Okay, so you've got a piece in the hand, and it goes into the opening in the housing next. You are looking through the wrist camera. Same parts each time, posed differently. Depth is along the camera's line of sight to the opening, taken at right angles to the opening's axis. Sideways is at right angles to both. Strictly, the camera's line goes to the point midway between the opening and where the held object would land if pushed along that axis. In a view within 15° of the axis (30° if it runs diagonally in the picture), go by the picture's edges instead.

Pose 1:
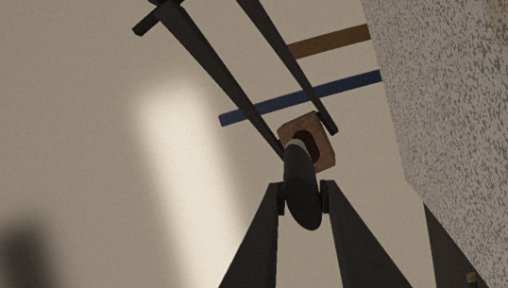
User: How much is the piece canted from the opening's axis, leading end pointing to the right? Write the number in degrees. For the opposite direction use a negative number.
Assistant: -5

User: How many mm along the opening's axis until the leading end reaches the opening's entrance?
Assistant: Hard to tell when looking along the axis: about 5 to 30 mm. A side view would help.

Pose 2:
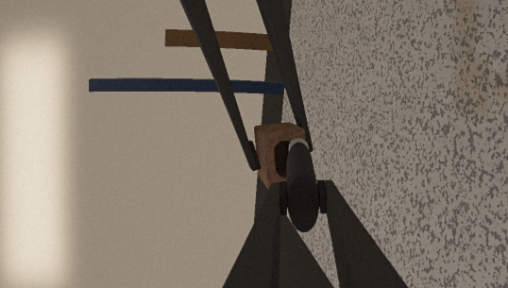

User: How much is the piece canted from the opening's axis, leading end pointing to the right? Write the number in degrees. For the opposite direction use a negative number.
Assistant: 12

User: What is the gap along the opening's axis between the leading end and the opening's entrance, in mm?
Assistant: 5.2

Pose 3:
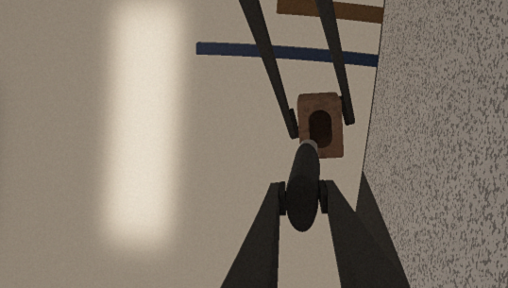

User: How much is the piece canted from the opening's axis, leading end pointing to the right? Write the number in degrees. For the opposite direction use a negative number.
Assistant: 2

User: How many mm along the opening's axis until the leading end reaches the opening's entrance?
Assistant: Hard to tell when looking along the axis: about 0 to 18 mm. A side view would help.

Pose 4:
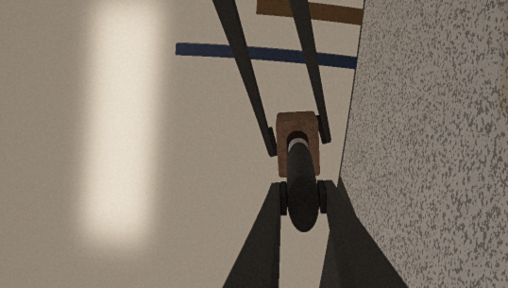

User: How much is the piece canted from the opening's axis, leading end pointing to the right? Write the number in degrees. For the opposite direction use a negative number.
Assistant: 0

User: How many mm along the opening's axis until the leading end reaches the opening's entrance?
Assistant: Hard to tell when looking along the axis: about 2 to 26 mm. A side view would help.

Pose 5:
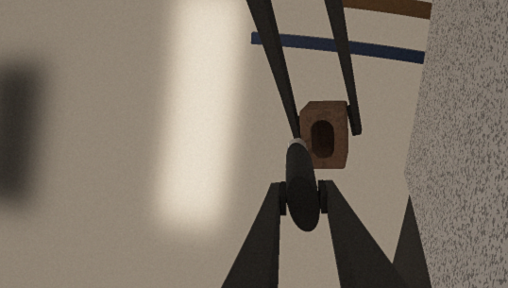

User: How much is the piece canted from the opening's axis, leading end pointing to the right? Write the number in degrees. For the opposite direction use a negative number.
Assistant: -9

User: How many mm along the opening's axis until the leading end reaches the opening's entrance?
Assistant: Hard to tell when looking along the axis: about 0 to 17 mm. A side view would help.

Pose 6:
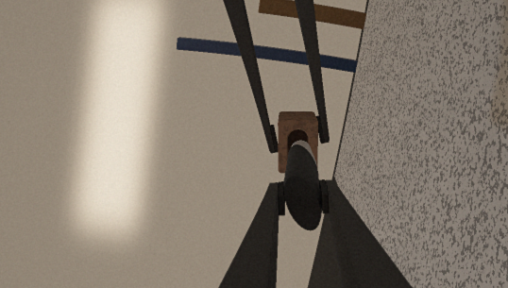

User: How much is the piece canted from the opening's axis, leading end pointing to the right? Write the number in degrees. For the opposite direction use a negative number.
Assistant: 2

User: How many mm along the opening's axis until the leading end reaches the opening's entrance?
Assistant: Hard to tell when looking along the axis: about 15 to 41 mm. A side view would help.

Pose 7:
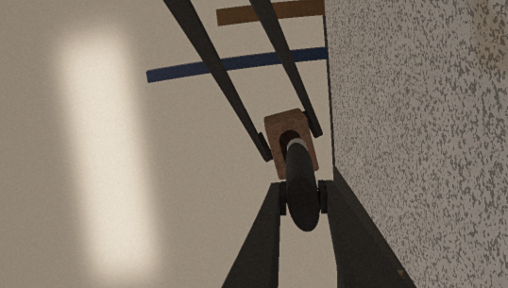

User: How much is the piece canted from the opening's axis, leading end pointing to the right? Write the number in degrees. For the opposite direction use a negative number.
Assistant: 4

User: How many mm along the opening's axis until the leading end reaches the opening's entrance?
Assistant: Hard to tell when looking along the axis: about 0 to 25 mm. A side view would help.

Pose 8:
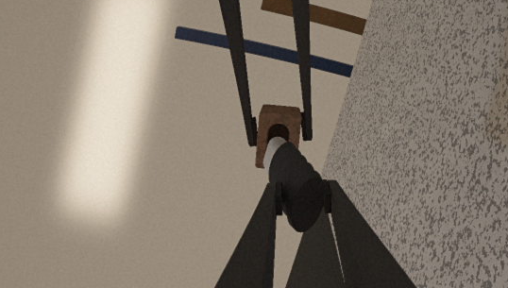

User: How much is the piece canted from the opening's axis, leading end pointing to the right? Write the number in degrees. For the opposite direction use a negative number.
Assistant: -11

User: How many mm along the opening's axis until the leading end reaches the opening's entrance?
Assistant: Hard to tell when looking along the axis: about 4 to 29 mm. A side view would help.
